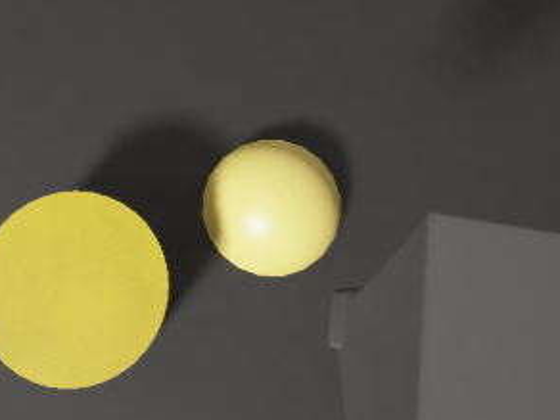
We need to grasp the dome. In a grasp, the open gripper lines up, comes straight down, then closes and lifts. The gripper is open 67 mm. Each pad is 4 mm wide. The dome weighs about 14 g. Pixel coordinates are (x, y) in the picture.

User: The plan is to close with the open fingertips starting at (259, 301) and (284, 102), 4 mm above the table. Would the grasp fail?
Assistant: No
